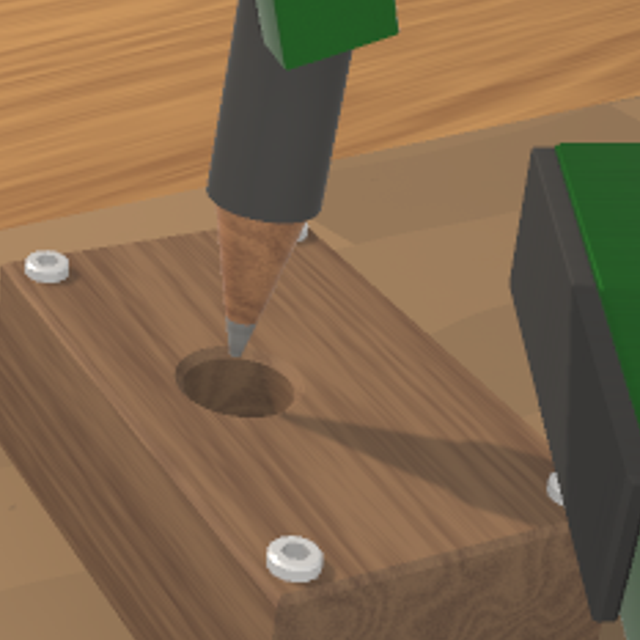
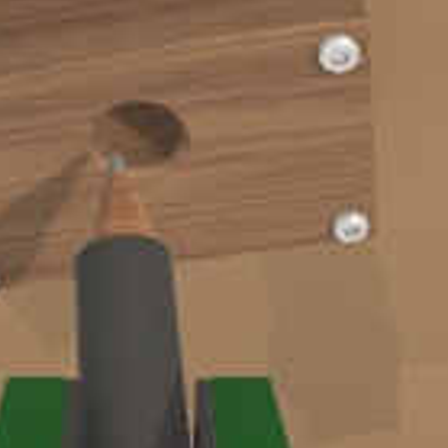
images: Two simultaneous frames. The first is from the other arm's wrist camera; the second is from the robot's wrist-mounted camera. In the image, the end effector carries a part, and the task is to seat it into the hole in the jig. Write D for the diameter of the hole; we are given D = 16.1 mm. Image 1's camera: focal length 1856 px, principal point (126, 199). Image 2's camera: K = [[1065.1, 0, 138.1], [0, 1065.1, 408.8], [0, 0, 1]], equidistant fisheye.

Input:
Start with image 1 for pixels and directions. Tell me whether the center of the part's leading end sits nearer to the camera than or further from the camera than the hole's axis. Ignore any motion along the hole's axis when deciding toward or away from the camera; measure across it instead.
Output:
Nearer
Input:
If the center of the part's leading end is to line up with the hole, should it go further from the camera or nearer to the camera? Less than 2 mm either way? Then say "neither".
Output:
Further
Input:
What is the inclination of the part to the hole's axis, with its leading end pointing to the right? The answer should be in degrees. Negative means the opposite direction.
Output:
-3
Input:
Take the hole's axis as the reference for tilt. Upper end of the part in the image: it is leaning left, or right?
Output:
right
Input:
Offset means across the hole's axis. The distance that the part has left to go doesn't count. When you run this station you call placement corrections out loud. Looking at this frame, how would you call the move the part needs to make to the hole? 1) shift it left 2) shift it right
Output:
2
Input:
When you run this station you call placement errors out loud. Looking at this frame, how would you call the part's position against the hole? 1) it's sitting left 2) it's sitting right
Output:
1
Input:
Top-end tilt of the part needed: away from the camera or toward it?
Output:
The top end needs tilting 3° toward the camera.
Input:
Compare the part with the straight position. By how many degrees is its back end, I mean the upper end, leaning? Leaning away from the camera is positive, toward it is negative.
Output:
+3°
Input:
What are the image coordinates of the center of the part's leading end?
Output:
(235, 354)
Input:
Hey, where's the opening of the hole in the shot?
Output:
(239, 380)
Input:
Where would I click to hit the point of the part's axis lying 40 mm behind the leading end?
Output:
(284, 88)
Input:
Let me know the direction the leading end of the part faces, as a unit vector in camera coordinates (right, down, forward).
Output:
[-0.14, 0.90, 0.41]
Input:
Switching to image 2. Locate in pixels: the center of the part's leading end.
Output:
(115, 156)
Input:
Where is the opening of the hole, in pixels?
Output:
(137, 141)
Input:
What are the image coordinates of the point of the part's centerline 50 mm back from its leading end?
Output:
(133, 404)
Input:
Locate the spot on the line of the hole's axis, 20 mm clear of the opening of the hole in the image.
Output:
(140, 220)
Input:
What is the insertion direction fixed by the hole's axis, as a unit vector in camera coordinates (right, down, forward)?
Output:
[-0.02, -0.83, 0.56]
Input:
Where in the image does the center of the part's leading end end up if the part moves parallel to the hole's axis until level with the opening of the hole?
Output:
(115, 129)
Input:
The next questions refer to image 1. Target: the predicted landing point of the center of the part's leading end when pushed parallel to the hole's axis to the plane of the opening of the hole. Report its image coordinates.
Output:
(229, 397)
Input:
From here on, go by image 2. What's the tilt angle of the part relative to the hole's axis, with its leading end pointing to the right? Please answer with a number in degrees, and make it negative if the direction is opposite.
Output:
-2
